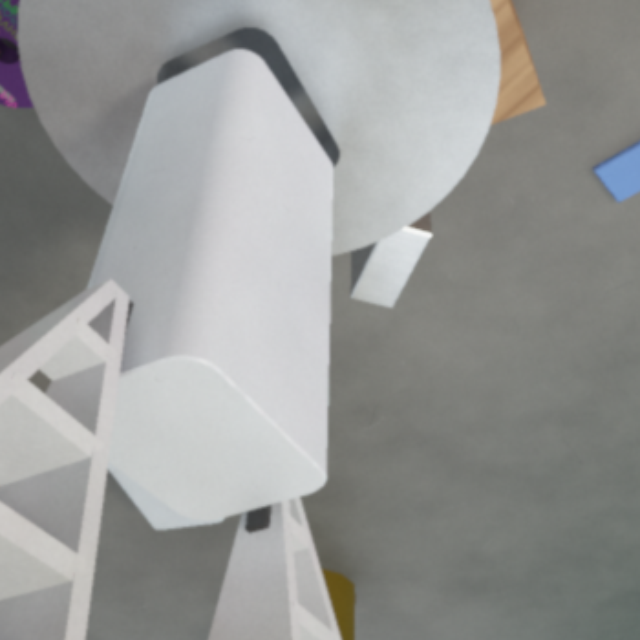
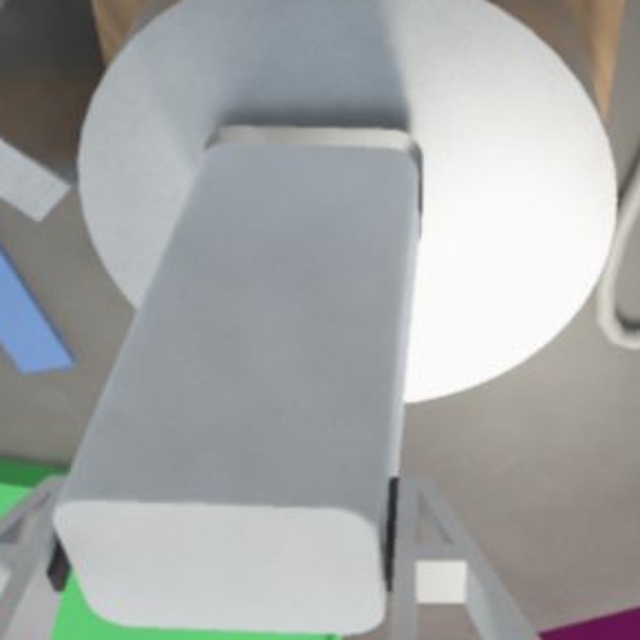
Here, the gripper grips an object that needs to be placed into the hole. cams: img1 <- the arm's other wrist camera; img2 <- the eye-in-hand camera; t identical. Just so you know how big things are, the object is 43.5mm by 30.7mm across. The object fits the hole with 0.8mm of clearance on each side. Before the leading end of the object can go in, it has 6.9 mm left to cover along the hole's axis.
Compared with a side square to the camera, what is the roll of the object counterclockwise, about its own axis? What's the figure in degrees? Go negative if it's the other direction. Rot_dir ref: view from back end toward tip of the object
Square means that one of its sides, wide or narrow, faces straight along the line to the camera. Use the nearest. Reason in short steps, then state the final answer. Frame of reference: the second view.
Across its tip, its midline runs from (208, 205) to (418, 210)
Square to the camera, that would run from (207, 181) to (415, 234)
So it's rolled about 16° counterclockwise
Answer: 16
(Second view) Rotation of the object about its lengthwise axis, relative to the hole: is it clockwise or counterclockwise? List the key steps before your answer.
Across its tip, its midline runs from (208, 205) to (418, 210)
Matched to the hole, that would run from (207, 203) to (418, 213)
So it's rolled about 2° counterclockwise
Answer: counterclockwise
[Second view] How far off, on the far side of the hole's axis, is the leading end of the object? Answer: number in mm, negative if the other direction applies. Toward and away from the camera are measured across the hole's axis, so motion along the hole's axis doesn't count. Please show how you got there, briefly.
The second view: tip at (313, 208), hole at (316, 194)
The first view: tip at (244, 136), hole at (251, 119)
Let g be the gap along the axis, d the offset away from the second view's camera, and s the offset to the right in the second view
s ≈ -0.3 mm
In the second view it looks 2.9 mm out along the axis: 0.57 g + 0.82 d = 2.9
In the first view it looks 4.5 mm out along the axis: 0.55 g - 0.39 d - 0.73 s = 4.5
Solving: g = 6.9 mm, d = -1.3 mm
Answer: -1.3
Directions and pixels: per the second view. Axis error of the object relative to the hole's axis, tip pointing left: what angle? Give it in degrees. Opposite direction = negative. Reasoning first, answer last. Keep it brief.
Tip at (313, 208)
50 mm back along its center line: (271, 381)
If it were straight, that would be at (283, 381)
The difference has a component of 12.2 px left
At about 6.05 px/mm, that's 12.2 / 6.05 = 2.0 mm
Its back end leans asin(2.0 / 50) = 2° that way, so its tip points right
Answer: -2
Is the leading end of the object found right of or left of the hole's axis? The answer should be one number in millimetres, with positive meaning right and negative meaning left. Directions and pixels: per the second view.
-0.3
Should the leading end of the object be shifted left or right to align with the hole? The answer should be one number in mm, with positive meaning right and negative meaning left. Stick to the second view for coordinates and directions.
0.3
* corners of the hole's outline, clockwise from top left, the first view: (145, 70), (263, 17), (349, 164), (242, 204)
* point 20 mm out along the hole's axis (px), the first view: (242, 166)
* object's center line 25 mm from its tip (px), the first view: (233, 203)
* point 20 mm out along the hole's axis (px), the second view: (307, 252)
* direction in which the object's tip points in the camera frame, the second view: [0.04, -0.66, 0.75]
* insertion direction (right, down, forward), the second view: [0.00, -0.66, 0.75]
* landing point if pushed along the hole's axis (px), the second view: (316, 189)
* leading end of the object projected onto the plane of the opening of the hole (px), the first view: (247, 121)
